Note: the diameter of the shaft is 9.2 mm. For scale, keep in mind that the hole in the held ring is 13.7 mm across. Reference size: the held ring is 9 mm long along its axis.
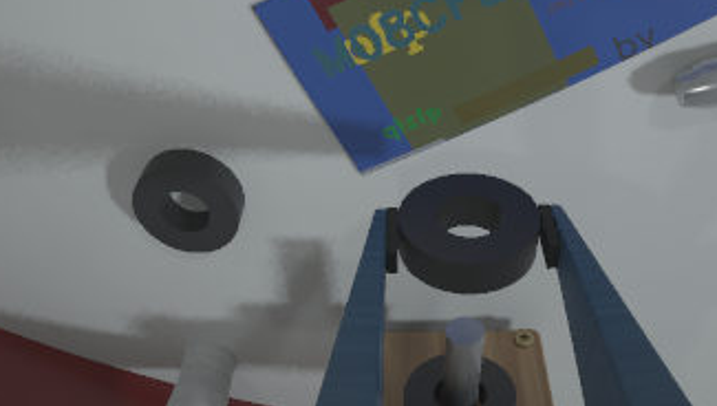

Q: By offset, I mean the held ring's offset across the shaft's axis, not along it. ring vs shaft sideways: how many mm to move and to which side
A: 0.8 mm, right
